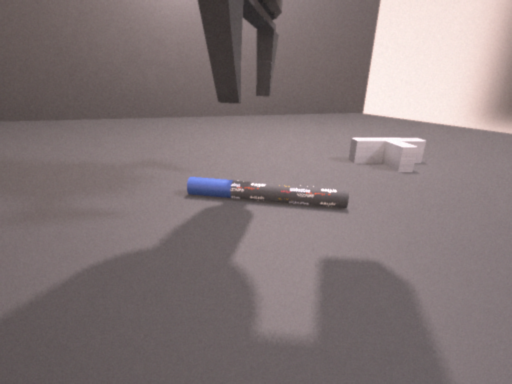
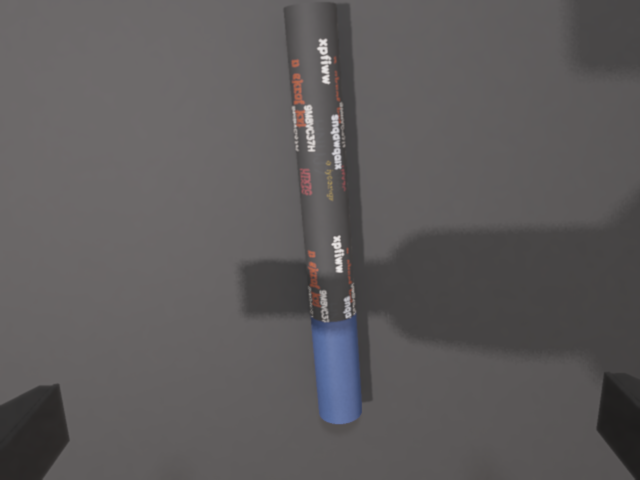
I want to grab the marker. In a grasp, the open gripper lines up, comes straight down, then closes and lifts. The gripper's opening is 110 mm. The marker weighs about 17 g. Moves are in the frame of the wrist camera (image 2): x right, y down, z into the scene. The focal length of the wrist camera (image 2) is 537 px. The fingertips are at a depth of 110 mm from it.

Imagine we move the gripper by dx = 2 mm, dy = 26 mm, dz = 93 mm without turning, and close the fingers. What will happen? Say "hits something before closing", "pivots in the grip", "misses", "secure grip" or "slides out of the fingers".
secure grip

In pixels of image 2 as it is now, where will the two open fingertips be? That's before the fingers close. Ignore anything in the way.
(185, 402) and (475, 396)

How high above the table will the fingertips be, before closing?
5 mm
